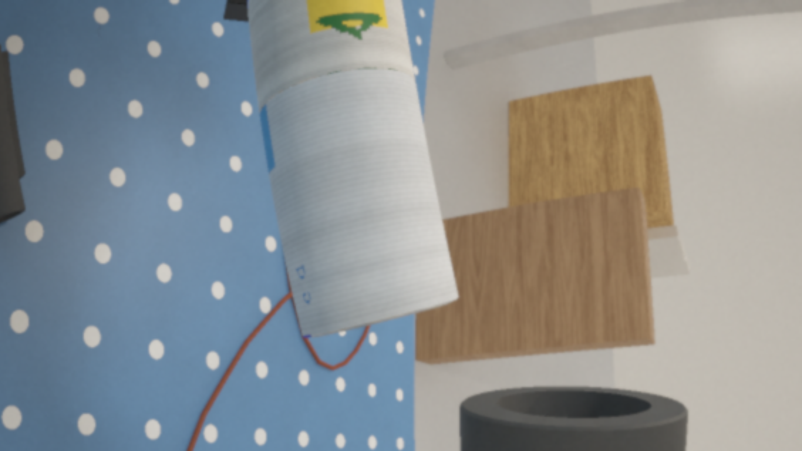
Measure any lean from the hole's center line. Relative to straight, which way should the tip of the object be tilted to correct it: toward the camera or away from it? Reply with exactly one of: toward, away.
toward
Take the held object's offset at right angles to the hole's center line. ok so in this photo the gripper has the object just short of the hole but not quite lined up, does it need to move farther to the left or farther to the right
farther to the right
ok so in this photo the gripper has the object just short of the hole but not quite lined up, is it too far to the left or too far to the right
too far to the left
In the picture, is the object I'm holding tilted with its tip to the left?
No
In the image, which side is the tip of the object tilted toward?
Right
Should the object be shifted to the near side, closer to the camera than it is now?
No
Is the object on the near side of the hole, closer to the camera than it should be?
Yes
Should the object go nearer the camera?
No
